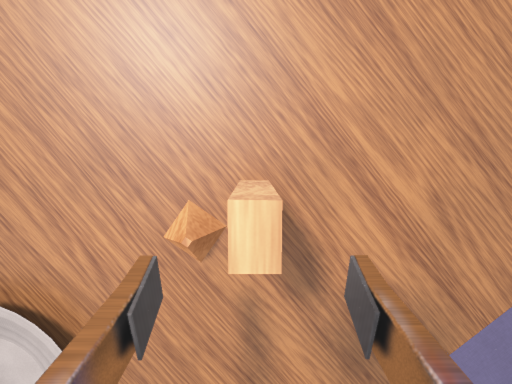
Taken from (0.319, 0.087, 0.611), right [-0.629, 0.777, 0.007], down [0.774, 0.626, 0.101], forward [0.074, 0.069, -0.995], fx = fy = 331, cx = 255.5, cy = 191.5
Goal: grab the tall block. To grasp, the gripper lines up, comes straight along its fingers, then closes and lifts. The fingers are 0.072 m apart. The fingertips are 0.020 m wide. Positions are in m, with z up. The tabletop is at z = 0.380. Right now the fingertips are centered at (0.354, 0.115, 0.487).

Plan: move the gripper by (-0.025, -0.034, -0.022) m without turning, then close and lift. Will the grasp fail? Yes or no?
No

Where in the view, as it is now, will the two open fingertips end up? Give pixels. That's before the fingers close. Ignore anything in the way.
(147, 168) and (310, 167)

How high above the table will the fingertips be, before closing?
0.085 m
